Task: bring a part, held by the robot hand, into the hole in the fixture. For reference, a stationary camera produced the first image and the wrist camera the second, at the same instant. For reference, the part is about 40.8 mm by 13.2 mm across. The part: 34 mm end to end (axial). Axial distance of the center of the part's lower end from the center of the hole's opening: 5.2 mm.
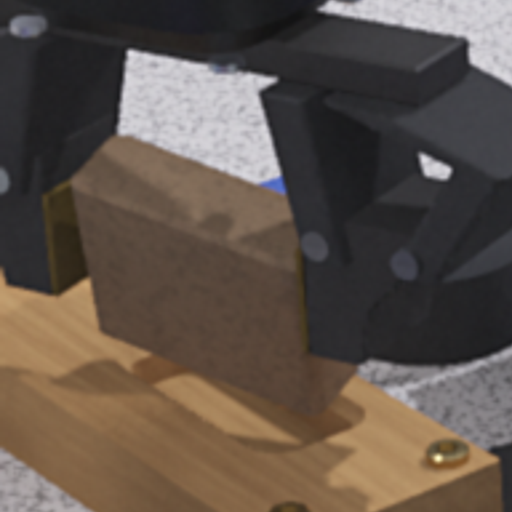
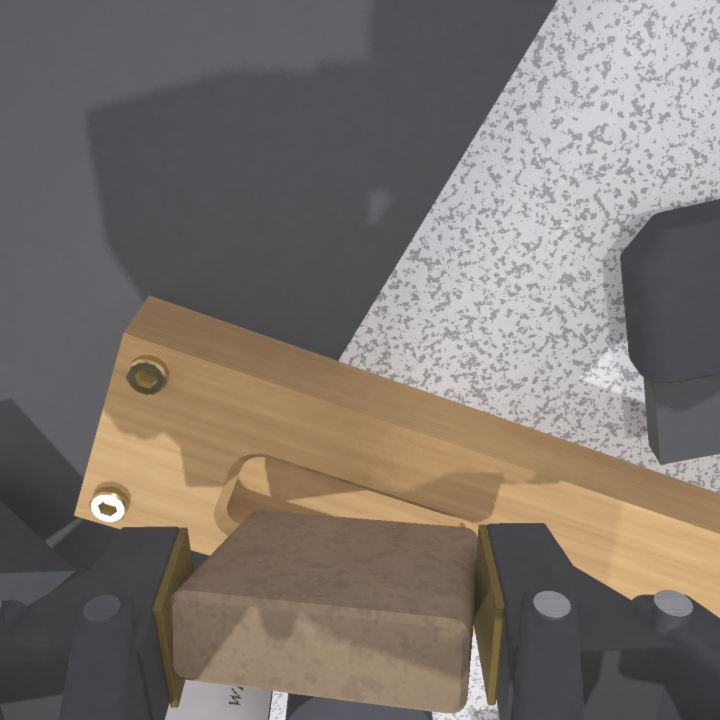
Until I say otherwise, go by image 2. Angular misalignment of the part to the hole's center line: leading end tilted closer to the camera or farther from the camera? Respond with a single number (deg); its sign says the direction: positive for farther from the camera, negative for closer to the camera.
18

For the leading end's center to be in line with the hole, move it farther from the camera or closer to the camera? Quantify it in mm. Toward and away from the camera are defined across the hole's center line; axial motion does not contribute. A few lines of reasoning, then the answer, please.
Image 2: leading end at [360, 552], hole at [347, 528]
Image 1: leading end at [229, 350], hole at [239, 385]
Let g be the gap along the axis, d the offset away from image 2's camera, and s the offset to the right in image 2
s ≈ 2.3 mm
In image 2 it looks 4.1 mm out along the axis: 0.63 g + 0.77 d - 0.01 s = 4.1
In image 1 it looks 5.6 mm out along the axis: 0.89 g + 0.35 d + 0.29 s = 5.6
Solving: g = 5.1 mm, d = 1.2 mm
Answer: Closer, 1.2 mm

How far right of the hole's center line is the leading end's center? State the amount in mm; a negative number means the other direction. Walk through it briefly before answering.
Leading end at [360, 552], hole at [347, 528]
Gap along the axis ≈ 5.2 mm
Pushed straight in, it lands at [360, 533]
Its miss has a component of 12.5 px right
Scale that way ≈ 5.53 px/mm
Offset = 12.5 / 5.53 = 2.3 mm
Answer: 2.3

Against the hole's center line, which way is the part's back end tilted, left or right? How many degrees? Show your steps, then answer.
Leading end at [360, 552]
30 mm back along its center line: [318, 639]
If it were straight, that would be at [358, 698]
The difference has a component of 40.9 px left
At about 7.25 px/mm, that's 40.9 / 7.25 = 5.6 mm
Its back end leans asin(5.6 / 30) = 11° that way, so its leading end points right
Answer: Left, 11 degrees

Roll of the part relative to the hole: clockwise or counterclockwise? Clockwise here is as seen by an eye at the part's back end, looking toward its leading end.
Counterclockwise

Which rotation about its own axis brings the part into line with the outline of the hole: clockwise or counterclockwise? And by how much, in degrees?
Clockwise, 22 degrees
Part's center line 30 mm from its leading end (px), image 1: [208, 215]
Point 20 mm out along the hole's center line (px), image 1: [230, 269]
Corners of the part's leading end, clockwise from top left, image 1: [144, 284], [357, 368], [316, 417], [101, 332]
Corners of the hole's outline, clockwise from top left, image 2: [246, 458], [475, 531], [440, 592], [220, 525]
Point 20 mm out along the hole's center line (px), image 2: [345, 611]
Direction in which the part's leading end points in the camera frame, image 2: [0.19, -0.15, 0.97]
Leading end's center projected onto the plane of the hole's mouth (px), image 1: [231, 379]

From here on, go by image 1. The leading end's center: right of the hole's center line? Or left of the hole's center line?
Left

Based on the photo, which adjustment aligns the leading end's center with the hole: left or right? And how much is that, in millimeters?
Right, 1.1 mm
